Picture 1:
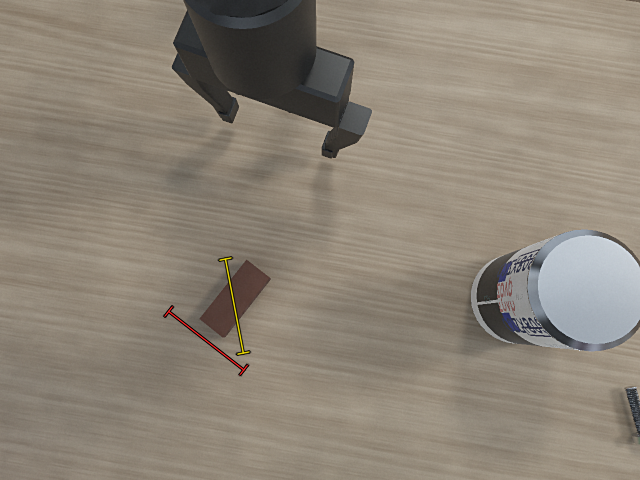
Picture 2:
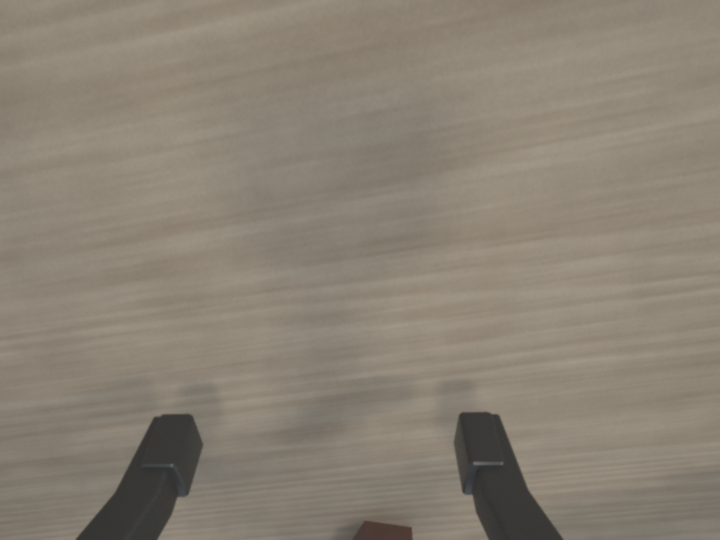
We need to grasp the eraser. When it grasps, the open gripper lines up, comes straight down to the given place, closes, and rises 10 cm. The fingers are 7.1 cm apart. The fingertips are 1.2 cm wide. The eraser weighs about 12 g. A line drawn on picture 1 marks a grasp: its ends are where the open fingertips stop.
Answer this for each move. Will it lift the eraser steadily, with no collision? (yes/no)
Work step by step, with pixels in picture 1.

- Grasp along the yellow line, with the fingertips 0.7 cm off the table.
Open fingertips: (225, 259) and (243, 353)
Way in: clear.
The fingers overlap it by 0.5 cm from their tips.
Width at the pads: 2.6 cm
Once gripped, the pads press on it head-on.
Weight: about 12 g
Center of mass: (236, 298), 0.3 cm horizontally from the middle of where it's gripped
The pads can hold that.
Answer: yes
